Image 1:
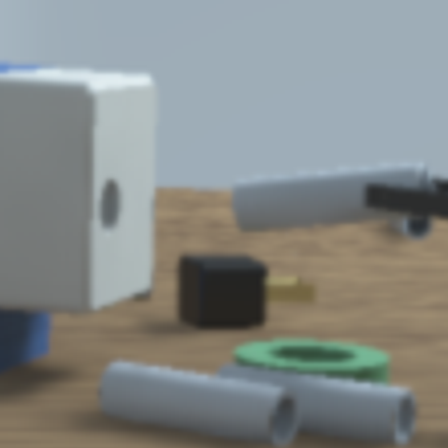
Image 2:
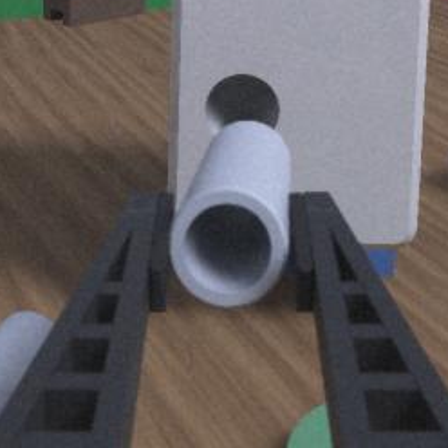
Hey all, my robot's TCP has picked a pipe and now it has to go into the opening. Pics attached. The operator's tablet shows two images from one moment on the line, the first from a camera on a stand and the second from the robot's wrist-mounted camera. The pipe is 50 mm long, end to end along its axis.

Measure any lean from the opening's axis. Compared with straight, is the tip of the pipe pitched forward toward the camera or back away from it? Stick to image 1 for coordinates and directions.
The tip is pitched back away from the camera.
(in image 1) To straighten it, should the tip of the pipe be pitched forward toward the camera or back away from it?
The tip should be pitched forward toward the camera.
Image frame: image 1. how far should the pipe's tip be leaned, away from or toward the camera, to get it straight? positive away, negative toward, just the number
-4.3°
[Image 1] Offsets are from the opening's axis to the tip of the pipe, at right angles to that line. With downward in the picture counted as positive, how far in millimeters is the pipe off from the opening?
-3 mm
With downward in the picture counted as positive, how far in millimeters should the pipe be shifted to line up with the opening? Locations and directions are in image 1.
+3 mm
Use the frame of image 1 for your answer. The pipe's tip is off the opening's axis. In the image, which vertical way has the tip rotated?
Down
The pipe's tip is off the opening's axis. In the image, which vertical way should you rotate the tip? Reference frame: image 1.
Up
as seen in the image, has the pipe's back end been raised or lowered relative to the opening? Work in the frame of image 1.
it's been raised.
